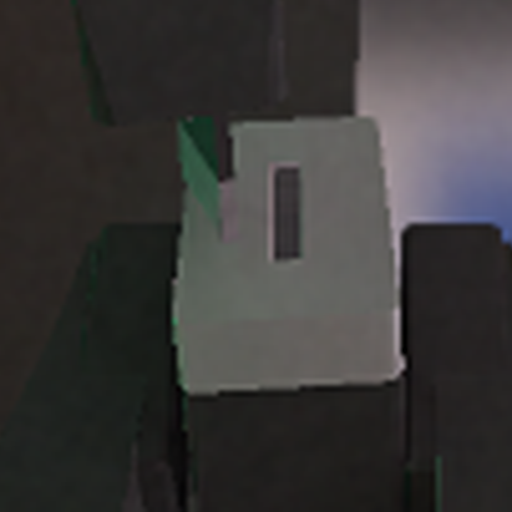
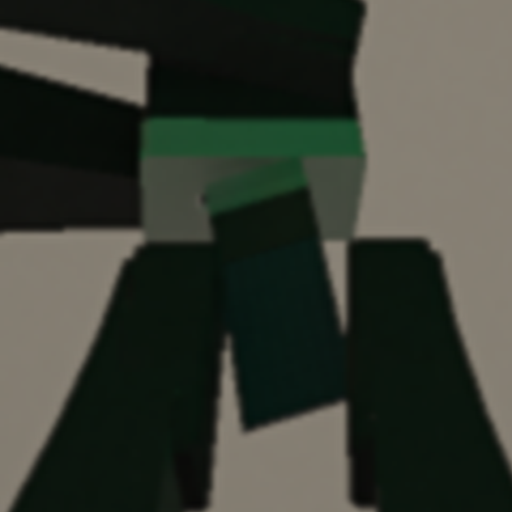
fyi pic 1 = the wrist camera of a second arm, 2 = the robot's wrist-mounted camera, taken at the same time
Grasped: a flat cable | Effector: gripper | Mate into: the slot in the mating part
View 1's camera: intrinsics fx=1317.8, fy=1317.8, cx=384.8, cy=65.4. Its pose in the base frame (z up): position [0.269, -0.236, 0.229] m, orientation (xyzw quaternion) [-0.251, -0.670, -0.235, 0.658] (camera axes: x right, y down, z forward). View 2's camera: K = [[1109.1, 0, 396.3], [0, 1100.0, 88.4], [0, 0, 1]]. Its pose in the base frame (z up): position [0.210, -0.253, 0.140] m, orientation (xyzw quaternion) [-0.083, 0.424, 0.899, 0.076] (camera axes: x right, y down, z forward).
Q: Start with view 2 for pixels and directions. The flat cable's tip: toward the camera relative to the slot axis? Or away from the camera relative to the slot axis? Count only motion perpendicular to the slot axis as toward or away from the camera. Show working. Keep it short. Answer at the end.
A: View 2: tip at (253,172), slot at (253,201)
View 1: tip at (209,205), slot at (286,208)
Let g be the gap along the axis, d the offset away from view 2's camera, and s the offset to the right in view 2
s ≈ 0.2 mm
In view 2 it looks -2.7 mm out along the axis: 0.74 g + 0.68 d = -2.7
In view 1 it looks -4.7 mm across the axis (right is positive): 1.0 d - 0.05 s = -4.7
Solving: g = 0.7 mm, d = -4.7 mm
Answer: Toward
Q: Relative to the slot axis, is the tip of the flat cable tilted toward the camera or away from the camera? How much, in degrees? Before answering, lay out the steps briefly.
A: Tip at (253,172)
20 mm back along its center line: (287,345)
If it were straight, that would be at (263,347)
The difference has a component of 1.3 px away from the camera
At about 7.13 px/mm, that's 1.3 / 7.13 = 0.2 mm
Its tail end leans asin(0.2 / 20) = 1° that way, so its tip points toward the camera
Answer: 1° toward
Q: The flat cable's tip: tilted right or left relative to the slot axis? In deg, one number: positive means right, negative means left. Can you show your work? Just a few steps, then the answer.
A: Tip at (253,172)
20 mm back along its center line: (287,345)
If it were straight, that would be at (263,347)
The difference has a component of 24.4 px right
At about 12.29 px/mm, that's 24.4 / 12.29 = 2.0 mm
Its tail end leans asin(2.0 / 20) = 6° that way, so its tip points left
Answer: -6
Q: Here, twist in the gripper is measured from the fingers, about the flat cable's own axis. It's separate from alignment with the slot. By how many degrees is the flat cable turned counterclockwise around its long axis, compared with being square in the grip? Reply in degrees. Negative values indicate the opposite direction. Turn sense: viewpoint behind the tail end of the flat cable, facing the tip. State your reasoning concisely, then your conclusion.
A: Across its tip, its midline runs from (205,187) to (302,157)
Square in the fingers, that would run from (203,180) to (303,164)
So it's rolled about 12° counterclockwise
Answer: 12
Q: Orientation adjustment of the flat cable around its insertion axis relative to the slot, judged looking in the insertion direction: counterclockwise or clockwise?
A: clockwise
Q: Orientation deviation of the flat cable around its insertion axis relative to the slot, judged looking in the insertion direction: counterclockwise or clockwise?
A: counterclockwise
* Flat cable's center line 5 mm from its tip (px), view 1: (203,132)
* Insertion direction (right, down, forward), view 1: [0.02, 0.88, 0.48]
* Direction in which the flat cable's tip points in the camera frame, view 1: [0.02, 0.92, 0.39]
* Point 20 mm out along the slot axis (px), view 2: (262,373)
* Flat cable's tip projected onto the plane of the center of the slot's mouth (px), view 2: (253,168)
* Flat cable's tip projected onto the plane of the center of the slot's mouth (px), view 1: (210,214)
